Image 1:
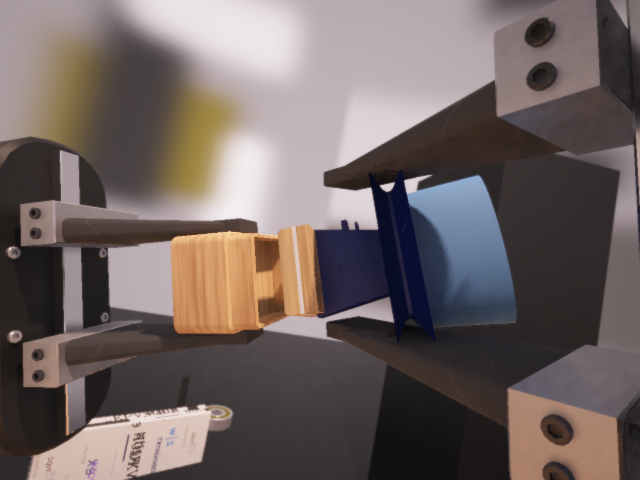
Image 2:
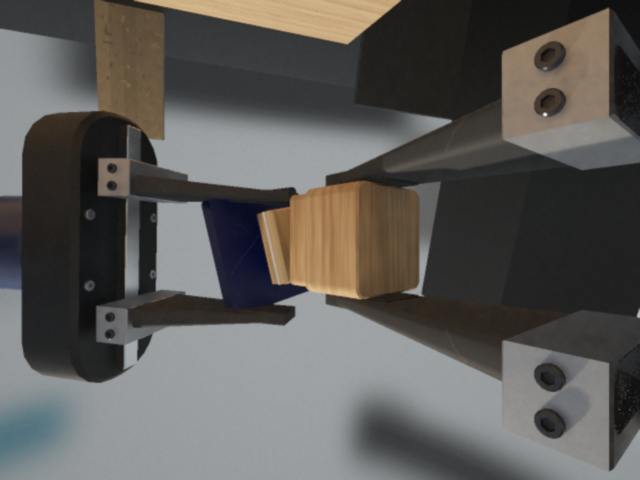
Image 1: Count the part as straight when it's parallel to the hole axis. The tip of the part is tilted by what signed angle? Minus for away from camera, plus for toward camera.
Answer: +6°
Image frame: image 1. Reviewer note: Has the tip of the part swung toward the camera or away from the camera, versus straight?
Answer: The tip has swung 6° toward the camera.
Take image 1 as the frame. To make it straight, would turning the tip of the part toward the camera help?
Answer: No
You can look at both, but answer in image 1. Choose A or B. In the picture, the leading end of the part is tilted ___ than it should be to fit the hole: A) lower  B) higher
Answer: A
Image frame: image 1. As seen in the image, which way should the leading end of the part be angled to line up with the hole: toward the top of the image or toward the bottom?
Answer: top
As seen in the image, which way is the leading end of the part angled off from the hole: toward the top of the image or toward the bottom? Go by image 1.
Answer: bottom
